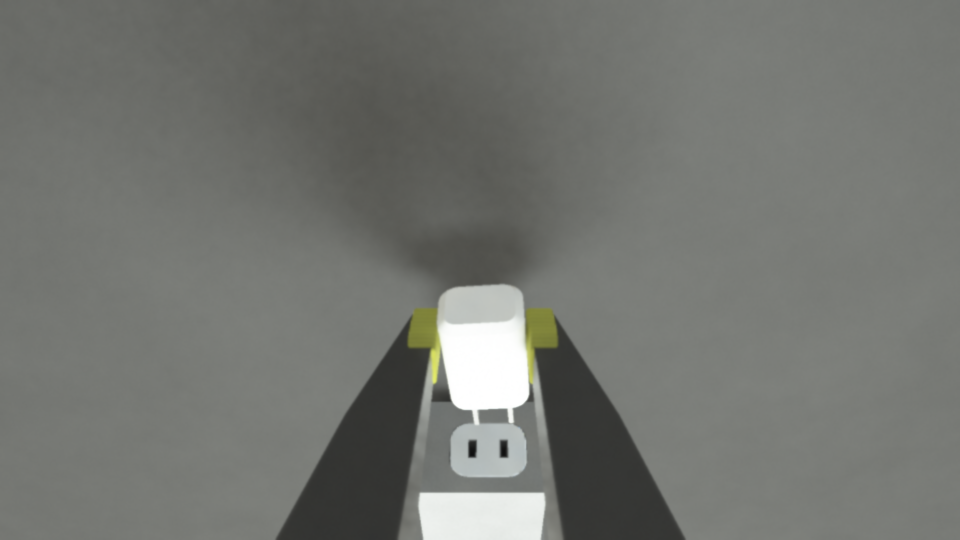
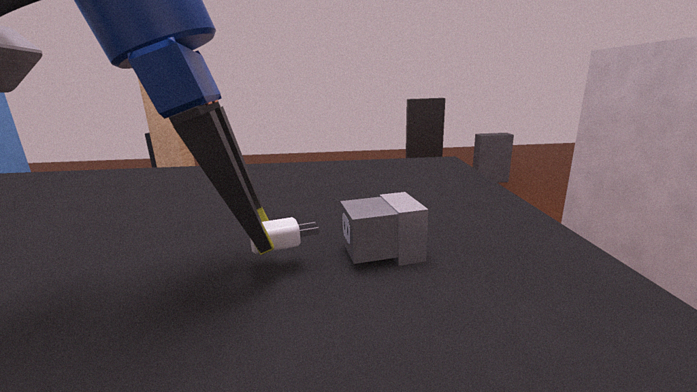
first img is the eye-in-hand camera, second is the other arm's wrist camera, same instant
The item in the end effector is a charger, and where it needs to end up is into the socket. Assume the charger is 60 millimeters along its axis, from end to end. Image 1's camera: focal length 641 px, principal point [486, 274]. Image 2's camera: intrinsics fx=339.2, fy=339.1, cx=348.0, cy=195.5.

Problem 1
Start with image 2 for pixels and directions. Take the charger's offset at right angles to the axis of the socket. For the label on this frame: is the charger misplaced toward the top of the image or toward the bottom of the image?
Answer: Top
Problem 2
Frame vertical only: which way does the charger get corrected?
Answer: Toward the bottom
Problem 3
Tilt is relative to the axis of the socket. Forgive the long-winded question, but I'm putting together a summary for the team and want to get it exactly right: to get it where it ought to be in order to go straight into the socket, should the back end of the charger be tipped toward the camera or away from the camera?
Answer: Away
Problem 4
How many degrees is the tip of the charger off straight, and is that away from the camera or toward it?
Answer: 4°, away from the camera
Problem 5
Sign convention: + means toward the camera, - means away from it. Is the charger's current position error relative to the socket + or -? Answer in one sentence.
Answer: The error is -.
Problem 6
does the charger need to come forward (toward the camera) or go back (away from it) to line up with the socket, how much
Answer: forward, 0.8 mm
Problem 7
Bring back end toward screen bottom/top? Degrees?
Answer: Toward screen top, 2°
